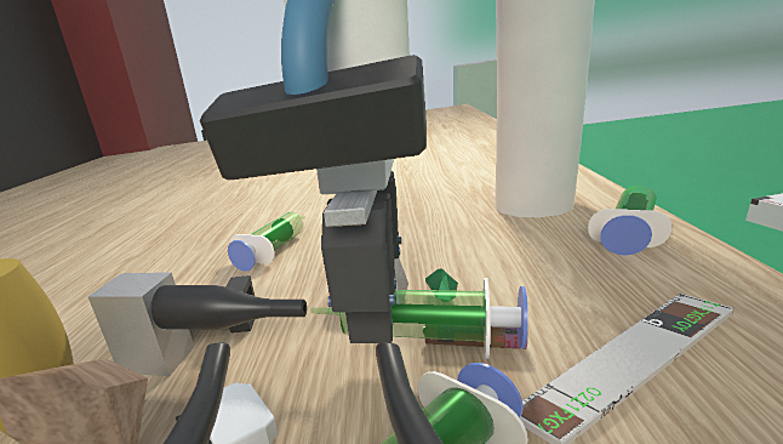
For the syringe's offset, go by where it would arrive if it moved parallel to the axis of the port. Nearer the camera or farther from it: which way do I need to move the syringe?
Nearer the camera.

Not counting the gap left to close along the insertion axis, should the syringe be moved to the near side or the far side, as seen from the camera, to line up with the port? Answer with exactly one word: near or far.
near

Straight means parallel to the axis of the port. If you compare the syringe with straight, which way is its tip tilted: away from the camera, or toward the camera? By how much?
Away from the camera, 2 degrees

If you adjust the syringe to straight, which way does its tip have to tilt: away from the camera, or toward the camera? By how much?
Toward the camera, 2 degrees

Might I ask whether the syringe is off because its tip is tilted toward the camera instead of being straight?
No

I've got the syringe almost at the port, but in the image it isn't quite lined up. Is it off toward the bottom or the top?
bottom
